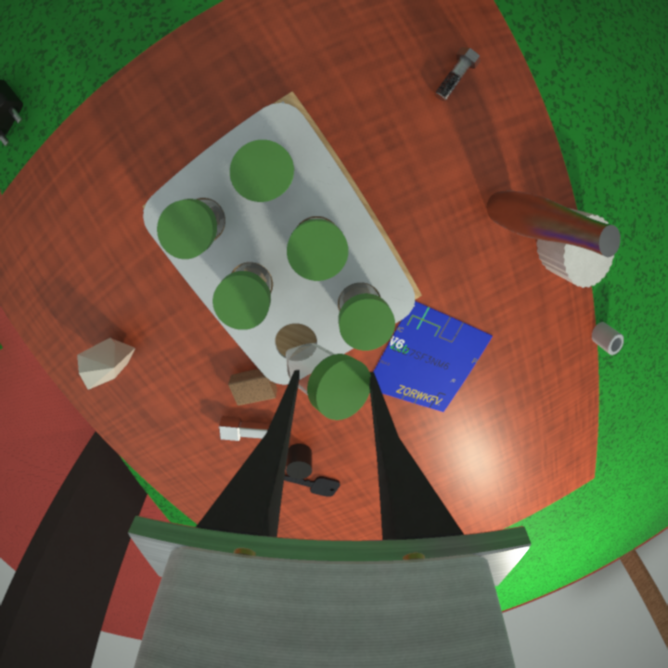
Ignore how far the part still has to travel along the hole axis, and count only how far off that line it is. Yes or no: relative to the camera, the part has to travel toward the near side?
No
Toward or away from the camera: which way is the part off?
Toward the camera
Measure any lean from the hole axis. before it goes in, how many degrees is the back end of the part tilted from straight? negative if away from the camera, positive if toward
+13°
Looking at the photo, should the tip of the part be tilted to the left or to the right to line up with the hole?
To the right.
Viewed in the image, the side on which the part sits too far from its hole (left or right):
Left
